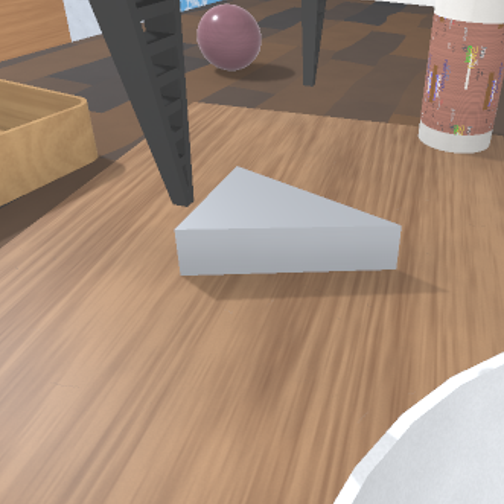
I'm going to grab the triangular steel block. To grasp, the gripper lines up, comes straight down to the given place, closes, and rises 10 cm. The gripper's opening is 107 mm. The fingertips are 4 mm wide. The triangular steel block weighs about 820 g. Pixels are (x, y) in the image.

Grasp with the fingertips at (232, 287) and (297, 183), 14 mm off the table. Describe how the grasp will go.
It's held firmly, and lifts cleanly.
